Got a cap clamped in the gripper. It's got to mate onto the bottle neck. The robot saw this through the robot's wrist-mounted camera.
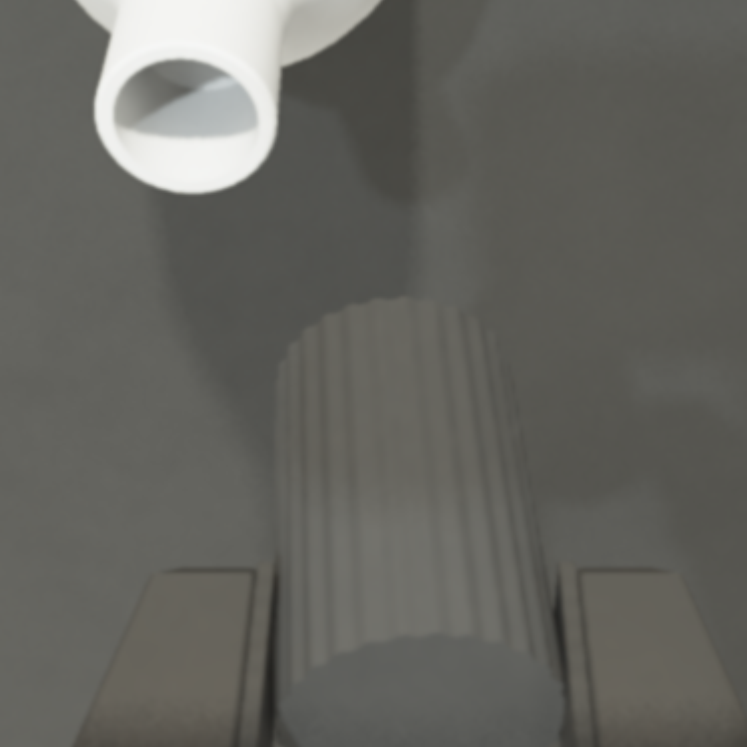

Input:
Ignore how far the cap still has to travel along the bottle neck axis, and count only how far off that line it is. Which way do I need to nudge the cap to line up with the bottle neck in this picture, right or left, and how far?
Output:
Left, 15.8 mm
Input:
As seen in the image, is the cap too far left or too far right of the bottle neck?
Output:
Too far right
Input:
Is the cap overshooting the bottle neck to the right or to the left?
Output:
right
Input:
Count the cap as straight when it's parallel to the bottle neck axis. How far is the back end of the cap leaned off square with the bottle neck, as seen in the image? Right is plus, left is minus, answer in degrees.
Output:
3°
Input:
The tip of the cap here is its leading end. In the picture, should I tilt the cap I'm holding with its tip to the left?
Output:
No
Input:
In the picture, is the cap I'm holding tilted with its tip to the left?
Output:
Yes
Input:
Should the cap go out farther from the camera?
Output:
No
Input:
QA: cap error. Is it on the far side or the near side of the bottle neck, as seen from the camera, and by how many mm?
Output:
Far side, 19.1 mm
